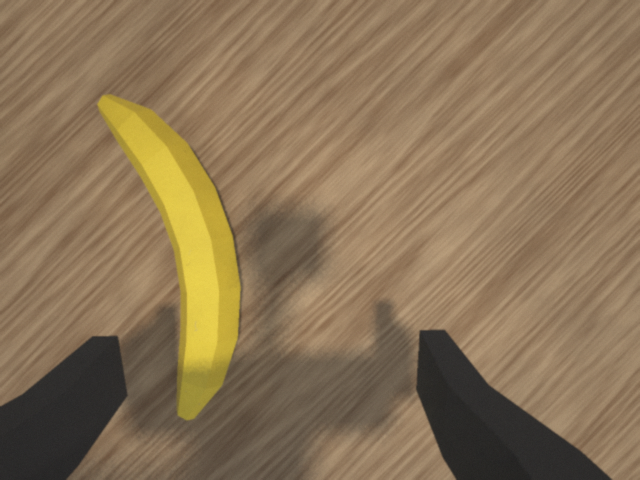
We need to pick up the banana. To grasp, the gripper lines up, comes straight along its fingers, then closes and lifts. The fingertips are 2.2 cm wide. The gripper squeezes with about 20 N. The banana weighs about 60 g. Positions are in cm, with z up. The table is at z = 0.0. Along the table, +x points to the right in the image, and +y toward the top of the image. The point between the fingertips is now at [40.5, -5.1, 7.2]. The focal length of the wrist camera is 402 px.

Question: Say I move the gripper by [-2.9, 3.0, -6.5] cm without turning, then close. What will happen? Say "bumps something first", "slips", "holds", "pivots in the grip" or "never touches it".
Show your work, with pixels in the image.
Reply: Open fingertips: [127, 259] and [322, 256]
Their height above the table: 0.7 cm
Way in: clear.
The fingers overlap it by 2.1 cm from their tips.
Width at the pads: 3.0 cm
Once gripped, the pads press on it about 5° from head-on.
Weight: about 60 g
Center of mass: [188, 247]
The pads can hold that.
Answer: holds

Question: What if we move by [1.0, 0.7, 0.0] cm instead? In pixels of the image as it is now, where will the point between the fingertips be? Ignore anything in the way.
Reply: [303, 340]

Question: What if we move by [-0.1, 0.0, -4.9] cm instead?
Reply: [281, 328]

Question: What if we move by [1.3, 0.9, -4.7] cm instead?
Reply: [312, 309]

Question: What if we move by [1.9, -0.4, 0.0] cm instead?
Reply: [332, 376]
